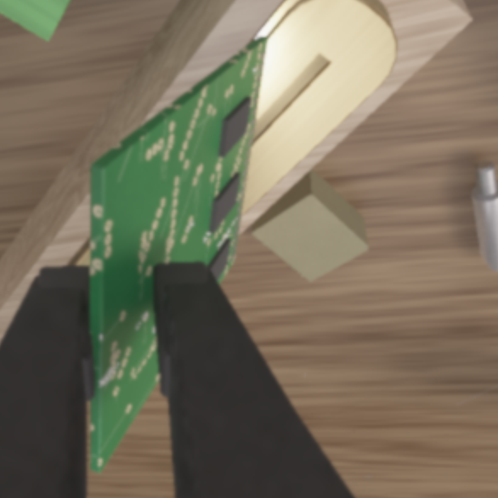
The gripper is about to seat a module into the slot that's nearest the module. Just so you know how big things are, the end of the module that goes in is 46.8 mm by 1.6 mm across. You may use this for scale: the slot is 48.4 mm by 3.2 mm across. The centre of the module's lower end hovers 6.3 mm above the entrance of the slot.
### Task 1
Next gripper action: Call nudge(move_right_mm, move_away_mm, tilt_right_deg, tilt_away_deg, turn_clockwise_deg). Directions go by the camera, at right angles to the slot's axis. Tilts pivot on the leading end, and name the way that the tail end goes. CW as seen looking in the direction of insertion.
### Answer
nudge(-1.0, 1.5, 16, 13, 32)
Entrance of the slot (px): (241, 146)
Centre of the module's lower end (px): (246, 159)
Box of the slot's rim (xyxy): [170, 52, 332, 220]
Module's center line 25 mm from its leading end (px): (201, 214)
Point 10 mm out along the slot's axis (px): (240, 176)
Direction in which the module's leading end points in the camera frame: [0.40, -0.49, 0.78]
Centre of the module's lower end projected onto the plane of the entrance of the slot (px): (247, 140)
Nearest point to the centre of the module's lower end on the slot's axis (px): (240, 165)
